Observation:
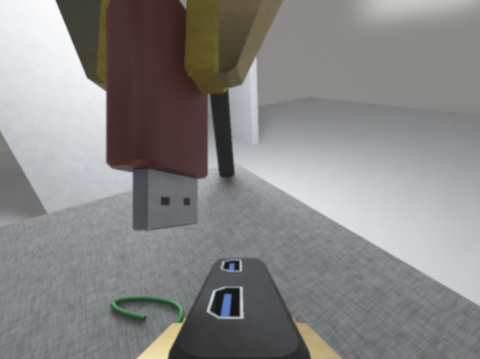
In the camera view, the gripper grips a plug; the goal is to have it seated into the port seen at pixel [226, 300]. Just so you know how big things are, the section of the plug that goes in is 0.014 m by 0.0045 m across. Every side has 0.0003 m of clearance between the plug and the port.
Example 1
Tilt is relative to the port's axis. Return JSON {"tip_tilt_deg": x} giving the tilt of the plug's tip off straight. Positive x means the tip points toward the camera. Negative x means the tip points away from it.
{"tip_tilt_deg": -1.8}
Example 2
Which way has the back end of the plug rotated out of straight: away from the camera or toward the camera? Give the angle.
Toward the camera, 1.8°
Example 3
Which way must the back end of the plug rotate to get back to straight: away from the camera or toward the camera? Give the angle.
Away from the camera, 1.8°
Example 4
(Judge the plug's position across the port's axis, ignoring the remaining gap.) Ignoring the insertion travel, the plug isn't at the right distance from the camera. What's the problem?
It's too close to the camera.
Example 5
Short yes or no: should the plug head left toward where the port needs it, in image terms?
No
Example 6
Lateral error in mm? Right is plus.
-10.6 mm
